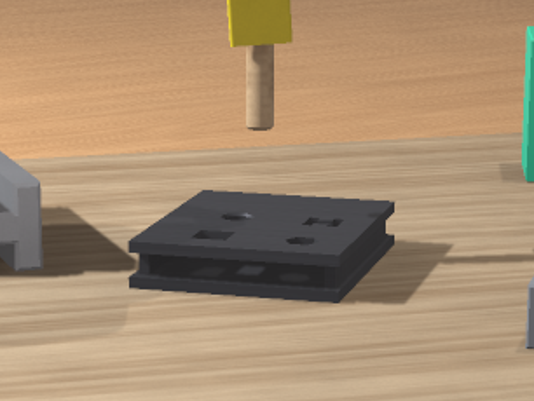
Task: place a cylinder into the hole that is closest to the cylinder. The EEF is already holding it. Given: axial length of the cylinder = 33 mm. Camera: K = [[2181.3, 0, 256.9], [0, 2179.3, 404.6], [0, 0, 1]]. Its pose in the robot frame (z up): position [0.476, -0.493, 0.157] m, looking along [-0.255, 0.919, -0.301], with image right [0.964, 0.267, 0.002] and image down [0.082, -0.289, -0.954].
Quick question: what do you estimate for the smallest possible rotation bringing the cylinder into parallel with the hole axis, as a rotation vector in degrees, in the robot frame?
[6, 2, 0]

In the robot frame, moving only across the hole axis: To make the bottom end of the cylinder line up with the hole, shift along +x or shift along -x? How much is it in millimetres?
6.5 mm -x

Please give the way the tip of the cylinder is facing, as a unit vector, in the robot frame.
[0.03, -0.10, -0.99]

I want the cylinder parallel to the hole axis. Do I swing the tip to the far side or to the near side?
far side

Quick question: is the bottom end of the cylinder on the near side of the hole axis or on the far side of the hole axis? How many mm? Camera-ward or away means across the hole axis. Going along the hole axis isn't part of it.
Hard to tell from this view: probably between 8.0 mm to the near side and 3.0 mm to the far side. I'd look again from closer, or from another side.

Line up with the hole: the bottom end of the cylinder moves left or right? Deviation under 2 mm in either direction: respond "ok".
left

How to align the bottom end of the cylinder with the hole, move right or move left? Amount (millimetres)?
6.7 mm left

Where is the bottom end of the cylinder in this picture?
(259, 129)

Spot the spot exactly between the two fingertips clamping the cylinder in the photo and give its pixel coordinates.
(261, 40)

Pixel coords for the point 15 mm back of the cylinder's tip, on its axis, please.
(259, 78)

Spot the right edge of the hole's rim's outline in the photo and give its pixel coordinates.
(251, 216)

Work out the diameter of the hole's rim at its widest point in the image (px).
28

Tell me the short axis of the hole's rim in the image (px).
6

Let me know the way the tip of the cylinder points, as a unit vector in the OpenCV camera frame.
[0.00, 0.98, 0.20]

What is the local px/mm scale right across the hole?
3.3

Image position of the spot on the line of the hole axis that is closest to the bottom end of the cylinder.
(237, 129)

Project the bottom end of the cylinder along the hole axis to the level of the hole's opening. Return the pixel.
(259, 216)
